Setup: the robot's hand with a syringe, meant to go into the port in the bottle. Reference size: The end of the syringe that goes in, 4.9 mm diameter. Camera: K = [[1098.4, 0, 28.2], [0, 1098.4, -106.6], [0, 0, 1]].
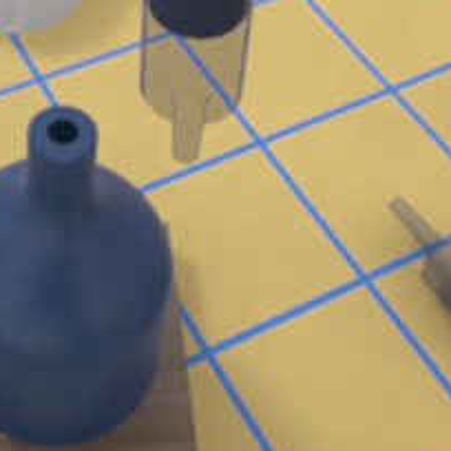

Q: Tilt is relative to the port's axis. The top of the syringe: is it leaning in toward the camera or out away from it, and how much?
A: In toward the camera, 2.4 degrees
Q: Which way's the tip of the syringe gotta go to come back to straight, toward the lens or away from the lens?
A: Toward
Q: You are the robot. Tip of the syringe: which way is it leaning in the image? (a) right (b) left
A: a
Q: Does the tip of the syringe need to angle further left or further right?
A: Further left
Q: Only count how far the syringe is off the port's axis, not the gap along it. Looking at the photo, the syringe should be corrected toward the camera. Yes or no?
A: No
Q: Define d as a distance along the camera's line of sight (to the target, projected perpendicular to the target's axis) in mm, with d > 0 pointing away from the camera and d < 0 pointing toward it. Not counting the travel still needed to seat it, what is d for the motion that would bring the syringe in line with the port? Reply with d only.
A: 11.0
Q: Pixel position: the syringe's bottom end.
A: (185, 153)
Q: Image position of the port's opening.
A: (62, 131)
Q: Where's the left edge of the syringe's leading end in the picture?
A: (171, 151)
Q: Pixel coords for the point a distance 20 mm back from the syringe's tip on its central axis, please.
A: (192, 65)
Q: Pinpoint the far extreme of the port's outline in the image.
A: (64, 118)
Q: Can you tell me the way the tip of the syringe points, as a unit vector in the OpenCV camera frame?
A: [0.05, 0.75, 0.66]
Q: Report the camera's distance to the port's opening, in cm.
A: 18.4 cm
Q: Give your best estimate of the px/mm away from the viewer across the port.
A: 4.9
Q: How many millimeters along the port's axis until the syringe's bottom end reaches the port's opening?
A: 12.7 mm
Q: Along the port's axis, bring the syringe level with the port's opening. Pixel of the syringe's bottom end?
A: (176, 204)
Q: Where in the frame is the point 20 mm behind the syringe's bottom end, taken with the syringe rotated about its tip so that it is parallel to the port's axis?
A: (200, 61)
